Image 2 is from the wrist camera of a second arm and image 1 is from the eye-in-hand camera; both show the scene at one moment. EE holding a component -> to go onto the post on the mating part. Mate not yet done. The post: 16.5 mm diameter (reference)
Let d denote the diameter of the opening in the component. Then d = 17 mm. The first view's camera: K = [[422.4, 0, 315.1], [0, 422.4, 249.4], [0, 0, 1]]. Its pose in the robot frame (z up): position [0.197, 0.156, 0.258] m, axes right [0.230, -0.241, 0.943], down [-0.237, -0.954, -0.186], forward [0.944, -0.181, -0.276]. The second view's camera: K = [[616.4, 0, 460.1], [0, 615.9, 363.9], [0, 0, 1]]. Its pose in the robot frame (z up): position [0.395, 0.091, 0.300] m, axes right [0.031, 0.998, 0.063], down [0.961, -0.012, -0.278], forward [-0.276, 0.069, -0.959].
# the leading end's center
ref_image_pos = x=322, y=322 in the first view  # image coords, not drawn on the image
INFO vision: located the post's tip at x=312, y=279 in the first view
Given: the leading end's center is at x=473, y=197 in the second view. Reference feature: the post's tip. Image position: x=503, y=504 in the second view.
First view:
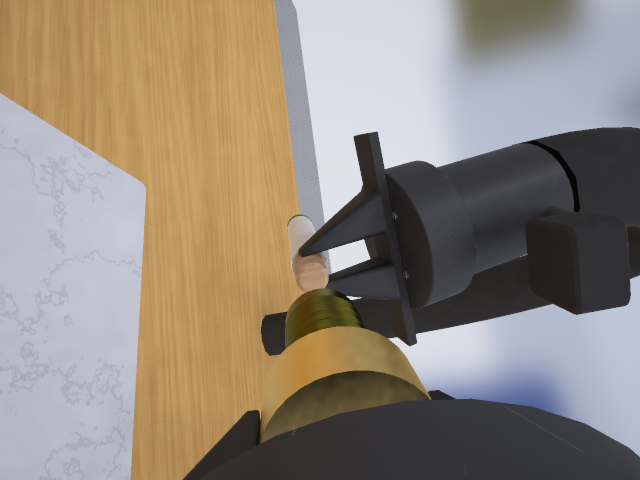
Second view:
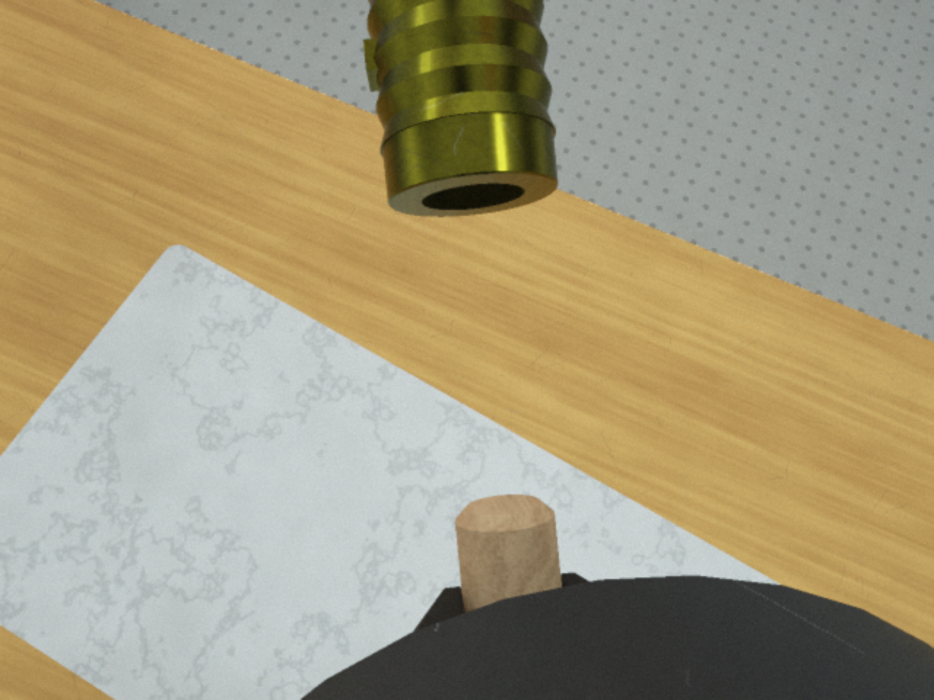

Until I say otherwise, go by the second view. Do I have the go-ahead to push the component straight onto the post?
Yes. It's lined up and straight, so push it straight on.
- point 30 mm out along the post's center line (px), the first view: x=317, y=302
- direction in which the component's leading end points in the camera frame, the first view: [-0.09, -0.26, 0.96]
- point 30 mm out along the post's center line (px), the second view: x=485, y=322
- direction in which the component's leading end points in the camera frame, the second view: [0.10, 0.99, 0.03]
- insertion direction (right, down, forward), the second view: [0.10, 0.99, 0.03]
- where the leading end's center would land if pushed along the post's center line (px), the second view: x=503, y=503
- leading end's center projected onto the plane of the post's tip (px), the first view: x=312, y=279
